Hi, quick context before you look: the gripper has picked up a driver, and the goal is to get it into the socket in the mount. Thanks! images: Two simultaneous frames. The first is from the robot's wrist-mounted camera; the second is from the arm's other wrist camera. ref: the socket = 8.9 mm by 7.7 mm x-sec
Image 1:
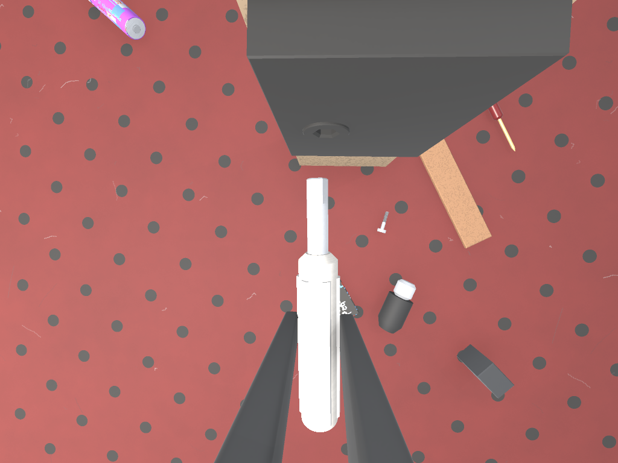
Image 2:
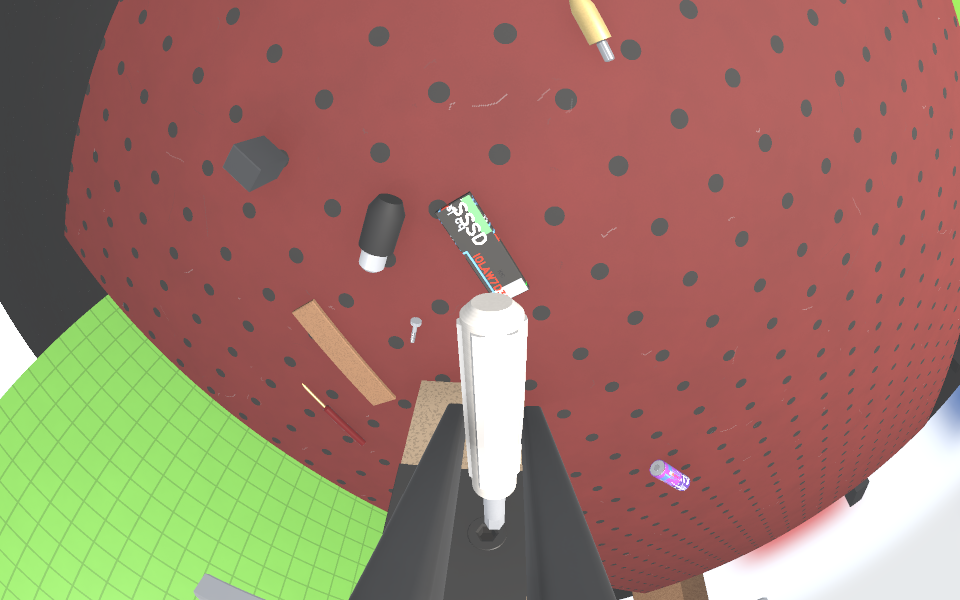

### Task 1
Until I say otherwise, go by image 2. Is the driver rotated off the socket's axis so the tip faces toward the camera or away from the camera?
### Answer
Toward
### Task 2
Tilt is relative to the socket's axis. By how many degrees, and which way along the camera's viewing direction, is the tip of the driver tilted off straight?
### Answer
5° toward the camera
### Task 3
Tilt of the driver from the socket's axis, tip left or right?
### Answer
Right
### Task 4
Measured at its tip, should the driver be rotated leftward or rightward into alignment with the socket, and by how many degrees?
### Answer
Leftward, 2°
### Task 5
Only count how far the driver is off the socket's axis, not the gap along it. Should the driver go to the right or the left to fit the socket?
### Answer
It should go to the left.
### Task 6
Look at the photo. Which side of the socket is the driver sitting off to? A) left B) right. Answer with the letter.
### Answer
B
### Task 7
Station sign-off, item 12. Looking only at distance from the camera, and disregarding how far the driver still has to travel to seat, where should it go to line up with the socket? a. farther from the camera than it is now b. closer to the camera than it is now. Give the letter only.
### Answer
a
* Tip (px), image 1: [317, 178]
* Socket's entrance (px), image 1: [326, 133]
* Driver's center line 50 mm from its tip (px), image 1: [318, 298]
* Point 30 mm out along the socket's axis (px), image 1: [324, 207]
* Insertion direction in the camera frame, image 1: [0.03, -1.00, -0.04]
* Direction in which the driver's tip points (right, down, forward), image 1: [-0.02, -0.99, -0.13]
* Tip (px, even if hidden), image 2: [494, 523]
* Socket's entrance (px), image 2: [487, 532]
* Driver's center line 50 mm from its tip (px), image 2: [493, 454]
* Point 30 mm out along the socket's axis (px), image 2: [488, 507]
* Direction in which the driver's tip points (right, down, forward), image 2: [0.03, 0.91, 0.42]
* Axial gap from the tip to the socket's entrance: 0.0184 m
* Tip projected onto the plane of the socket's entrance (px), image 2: [493, 537]
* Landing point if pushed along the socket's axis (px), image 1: [318, 131]
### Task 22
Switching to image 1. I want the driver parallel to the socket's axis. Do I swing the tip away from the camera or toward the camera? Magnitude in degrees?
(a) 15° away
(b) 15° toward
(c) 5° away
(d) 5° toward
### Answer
c
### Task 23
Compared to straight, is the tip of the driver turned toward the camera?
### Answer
Yes
